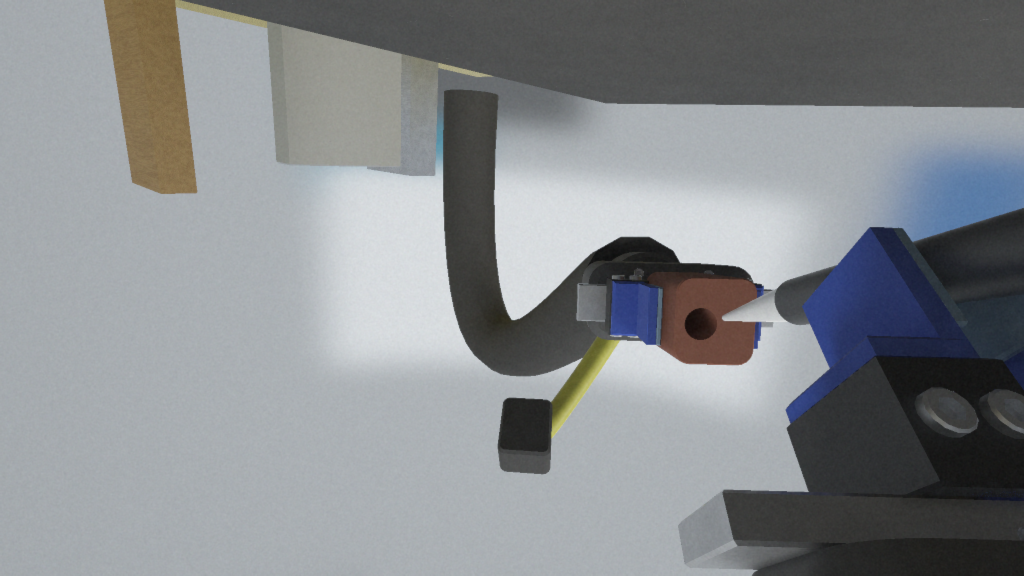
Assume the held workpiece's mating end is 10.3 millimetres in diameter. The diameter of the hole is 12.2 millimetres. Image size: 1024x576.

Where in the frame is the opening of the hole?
(700, 324)
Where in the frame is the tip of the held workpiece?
(725, 317)
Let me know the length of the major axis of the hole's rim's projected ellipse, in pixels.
33 px
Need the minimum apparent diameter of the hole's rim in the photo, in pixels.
32 px
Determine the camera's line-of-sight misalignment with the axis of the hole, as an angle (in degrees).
23°
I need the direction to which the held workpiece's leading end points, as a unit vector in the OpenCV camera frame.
[-0.02, 0.17, 0.98]
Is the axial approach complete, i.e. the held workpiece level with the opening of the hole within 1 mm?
no
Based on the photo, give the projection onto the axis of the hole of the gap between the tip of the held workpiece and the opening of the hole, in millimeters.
18 mm
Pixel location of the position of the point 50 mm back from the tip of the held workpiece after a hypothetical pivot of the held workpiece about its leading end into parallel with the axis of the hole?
(821, 348)
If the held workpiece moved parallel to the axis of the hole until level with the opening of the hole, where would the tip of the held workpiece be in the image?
(703, 311)
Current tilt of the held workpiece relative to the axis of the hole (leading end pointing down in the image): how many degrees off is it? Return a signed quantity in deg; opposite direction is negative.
14
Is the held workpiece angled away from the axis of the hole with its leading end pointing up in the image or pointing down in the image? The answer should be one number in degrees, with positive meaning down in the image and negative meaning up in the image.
14
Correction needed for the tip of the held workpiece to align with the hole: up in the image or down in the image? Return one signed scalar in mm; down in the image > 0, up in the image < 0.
5
